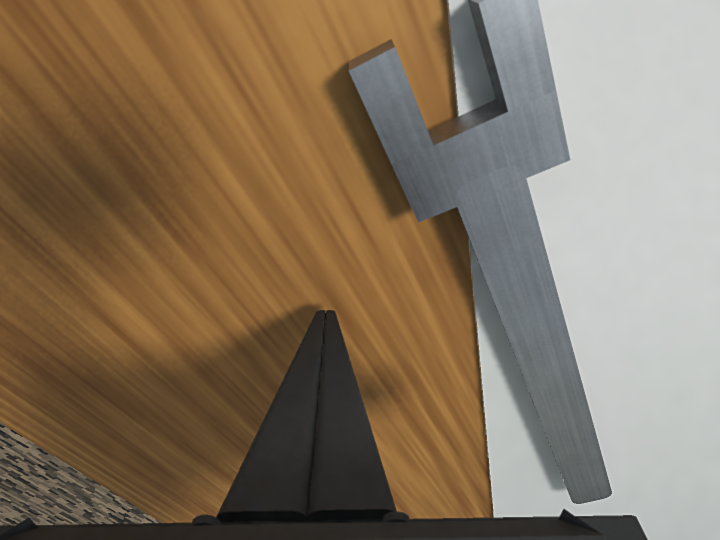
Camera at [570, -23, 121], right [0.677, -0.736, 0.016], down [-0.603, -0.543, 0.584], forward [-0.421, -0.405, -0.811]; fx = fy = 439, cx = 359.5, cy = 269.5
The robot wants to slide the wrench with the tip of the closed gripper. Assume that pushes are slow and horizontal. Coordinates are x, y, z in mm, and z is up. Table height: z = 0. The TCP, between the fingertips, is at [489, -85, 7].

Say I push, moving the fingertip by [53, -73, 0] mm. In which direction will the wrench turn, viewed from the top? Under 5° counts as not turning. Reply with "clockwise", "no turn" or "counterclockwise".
no turn

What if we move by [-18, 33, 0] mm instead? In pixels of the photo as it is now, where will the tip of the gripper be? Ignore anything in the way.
[216, 295]

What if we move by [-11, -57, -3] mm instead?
[414, 394]
